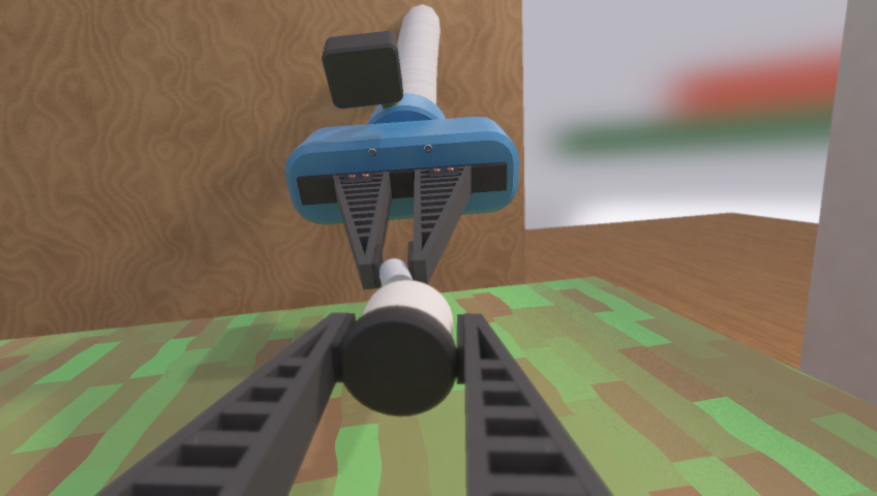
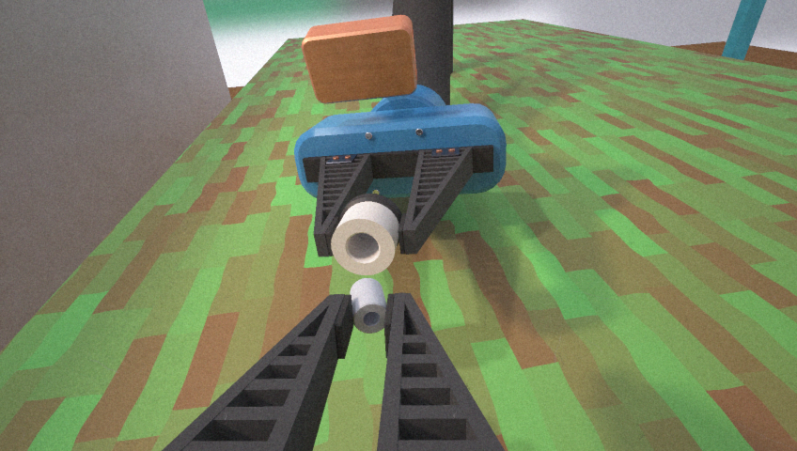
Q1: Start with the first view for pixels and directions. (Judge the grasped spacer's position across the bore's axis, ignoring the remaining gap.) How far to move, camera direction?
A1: 3.7 mm toward the camera.
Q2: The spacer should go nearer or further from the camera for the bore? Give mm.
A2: Nearer, 3.7 mm.
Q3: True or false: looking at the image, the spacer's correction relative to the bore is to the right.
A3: True
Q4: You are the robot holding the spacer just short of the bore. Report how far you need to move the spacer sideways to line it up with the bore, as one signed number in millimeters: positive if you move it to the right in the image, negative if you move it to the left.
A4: +5.9 mm
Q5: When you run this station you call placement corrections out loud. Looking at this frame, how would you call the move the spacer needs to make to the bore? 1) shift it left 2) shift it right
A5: 2
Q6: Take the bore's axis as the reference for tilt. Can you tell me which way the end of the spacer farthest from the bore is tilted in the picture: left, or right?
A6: Left
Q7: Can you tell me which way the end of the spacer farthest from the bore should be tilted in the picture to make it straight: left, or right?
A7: Right
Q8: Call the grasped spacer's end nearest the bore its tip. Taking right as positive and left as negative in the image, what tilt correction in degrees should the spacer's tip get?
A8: -17°
